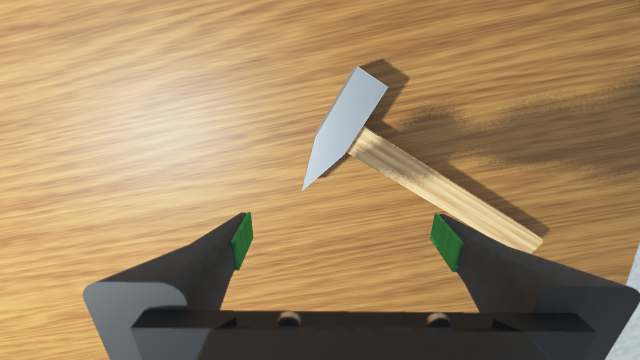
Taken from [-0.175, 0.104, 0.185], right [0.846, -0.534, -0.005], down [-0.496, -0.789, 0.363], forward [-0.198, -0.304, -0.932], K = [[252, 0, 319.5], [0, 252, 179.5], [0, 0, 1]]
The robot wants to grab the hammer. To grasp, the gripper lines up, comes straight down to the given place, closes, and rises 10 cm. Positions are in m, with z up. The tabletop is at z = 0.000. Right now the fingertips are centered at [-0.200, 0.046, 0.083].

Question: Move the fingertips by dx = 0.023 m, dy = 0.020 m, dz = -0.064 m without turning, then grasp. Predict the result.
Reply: It's held firmly, and lifts cleanly.

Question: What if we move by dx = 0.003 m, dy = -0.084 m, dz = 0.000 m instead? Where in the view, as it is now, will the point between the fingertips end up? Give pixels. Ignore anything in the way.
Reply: [422, 332]

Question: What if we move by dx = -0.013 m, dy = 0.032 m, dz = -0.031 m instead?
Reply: [287, 164]

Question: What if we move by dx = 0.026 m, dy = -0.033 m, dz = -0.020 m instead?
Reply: [411, 229]

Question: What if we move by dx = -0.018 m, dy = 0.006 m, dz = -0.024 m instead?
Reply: [305, 209]

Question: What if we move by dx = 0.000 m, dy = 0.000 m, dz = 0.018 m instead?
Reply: [345, 249]

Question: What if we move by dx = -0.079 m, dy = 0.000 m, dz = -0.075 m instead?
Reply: [250, 221]

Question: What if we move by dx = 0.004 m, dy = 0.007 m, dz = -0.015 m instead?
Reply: [339, 196]

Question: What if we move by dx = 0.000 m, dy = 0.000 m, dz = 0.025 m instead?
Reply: [347, 262]
